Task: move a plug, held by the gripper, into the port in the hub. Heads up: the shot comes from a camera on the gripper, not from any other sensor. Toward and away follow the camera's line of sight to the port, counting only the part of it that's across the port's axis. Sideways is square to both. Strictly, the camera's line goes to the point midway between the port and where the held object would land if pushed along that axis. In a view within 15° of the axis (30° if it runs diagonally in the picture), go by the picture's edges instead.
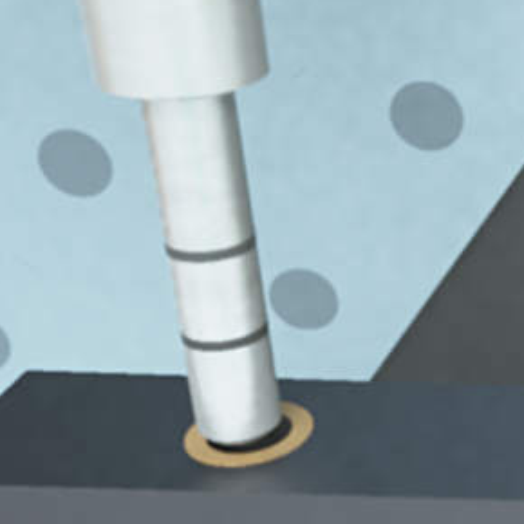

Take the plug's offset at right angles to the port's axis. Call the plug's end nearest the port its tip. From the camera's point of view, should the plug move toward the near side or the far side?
Toward the far side.
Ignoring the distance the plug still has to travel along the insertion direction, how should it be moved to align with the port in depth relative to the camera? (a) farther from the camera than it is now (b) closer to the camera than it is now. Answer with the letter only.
a
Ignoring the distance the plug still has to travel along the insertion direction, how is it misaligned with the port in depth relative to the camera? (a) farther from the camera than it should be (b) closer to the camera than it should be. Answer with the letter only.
b
